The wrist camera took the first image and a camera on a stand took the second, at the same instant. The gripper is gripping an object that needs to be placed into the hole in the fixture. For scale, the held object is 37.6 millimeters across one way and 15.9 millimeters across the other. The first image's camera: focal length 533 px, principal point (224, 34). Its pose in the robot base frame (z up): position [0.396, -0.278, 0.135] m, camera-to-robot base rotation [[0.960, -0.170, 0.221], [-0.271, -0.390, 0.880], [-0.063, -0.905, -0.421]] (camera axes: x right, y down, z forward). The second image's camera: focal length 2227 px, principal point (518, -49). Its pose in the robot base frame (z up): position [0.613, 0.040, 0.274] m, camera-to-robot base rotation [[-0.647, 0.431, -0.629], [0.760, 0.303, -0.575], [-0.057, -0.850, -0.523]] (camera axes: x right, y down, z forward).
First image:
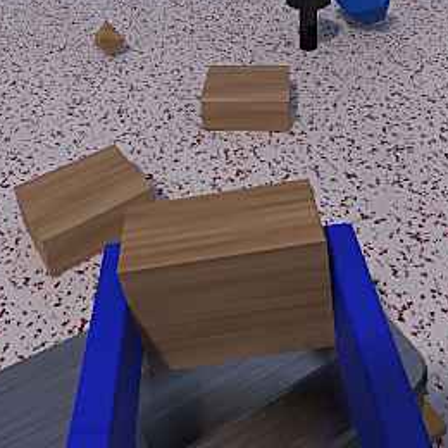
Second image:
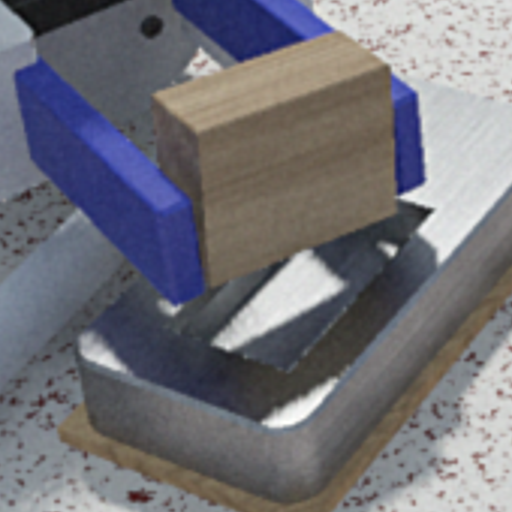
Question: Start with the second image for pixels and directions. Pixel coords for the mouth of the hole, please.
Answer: (303, 266)
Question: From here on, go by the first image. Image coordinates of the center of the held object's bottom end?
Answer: (241, 323)
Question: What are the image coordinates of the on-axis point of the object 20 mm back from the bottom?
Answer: (227, 260)
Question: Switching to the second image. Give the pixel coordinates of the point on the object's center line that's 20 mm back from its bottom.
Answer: (275, 133)
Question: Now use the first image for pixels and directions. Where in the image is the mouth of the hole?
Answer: (228, 354)
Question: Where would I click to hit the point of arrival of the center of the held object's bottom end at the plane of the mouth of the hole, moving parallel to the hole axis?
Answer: (243, 353)
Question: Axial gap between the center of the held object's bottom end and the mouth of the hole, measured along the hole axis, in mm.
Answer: 10 mm
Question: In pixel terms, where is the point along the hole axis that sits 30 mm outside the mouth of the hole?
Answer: (219, 256)
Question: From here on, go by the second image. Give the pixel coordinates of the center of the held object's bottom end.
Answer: (282, 231)
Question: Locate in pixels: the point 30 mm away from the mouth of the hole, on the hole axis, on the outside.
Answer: (285, 130)
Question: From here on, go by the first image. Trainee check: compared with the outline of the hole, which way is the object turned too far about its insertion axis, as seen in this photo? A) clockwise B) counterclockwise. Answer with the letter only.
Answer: A
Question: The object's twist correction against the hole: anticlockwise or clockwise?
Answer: The twist correction is anticlockwise.
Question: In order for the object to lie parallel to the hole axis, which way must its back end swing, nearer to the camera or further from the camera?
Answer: further
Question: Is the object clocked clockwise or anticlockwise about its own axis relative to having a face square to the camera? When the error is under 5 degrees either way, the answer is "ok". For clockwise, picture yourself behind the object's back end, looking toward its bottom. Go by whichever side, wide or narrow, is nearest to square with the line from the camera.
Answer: clockwise
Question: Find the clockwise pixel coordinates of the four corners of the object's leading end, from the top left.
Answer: (159, 305), (318, 280), (333, 345), (155, 372)
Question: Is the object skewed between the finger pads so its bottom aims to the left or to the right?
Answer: right
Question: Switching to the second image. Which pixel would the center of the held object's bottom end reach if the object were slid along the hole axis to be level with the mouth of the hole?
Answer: (288, 273)
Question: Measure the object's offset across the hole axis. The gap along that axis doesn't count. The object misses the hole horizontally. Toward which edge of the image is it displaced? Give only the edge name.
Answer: left
